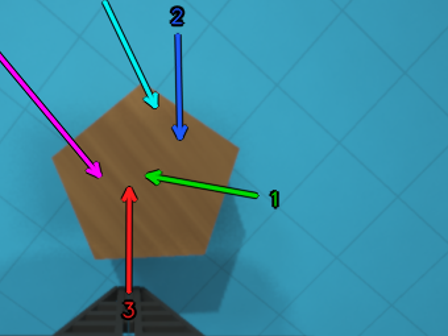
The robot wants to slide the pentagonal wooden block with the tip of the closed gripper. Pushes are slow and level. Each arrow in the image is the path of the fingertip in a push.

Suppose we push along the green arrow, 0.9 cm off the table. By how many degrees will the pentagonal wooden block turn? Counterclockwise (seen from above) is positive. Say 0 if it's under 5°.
0

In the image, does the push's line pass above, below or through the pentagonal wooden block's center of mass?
Through it

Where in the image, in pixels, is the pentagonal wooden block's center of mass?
[144, 175]

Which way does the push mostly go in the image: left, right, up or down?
left

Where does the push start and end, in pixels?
From [256, 195] to [148, 175]
